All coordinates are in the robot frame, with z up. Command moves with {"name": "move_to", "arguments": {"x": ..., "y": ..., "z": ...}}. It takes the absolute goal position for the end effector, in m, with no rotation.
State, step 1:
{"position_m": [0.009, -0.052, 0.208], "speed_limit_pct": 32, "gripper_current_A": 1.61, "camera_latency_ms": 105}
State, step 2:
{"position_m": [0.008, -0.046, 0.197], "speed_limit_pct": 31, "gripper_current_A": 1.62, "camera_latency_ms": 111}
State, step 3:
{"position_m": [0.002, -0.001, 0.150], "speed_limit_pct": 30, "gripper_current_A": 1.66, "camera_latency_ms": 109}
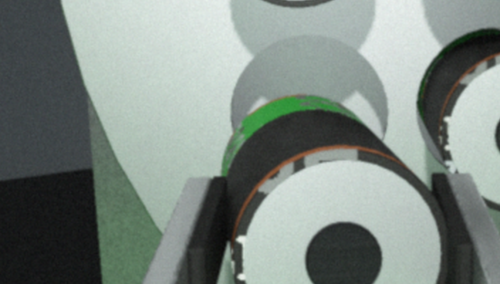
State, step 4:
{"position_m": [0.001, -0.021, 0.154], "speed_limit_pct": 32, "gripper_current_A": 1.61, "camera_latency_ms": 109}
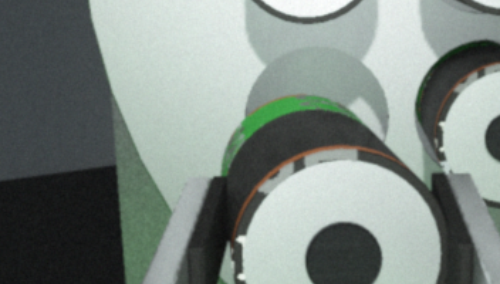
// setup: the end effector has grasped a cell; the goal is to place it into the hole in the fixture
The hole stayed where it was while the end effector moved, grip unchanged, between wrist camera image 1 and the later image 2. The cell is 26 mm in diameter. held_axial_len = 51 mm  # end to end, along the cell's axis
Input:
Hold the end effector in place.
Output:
{"name": "move_to", "arguments": {"x": 0.001, "y": -0.021, "z": 0.154}}
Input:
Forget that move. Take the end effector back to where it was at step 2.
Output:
{"name": "move_to", "arguments": {"x": 0.008, "y": -0.046, "z": 0.197}}
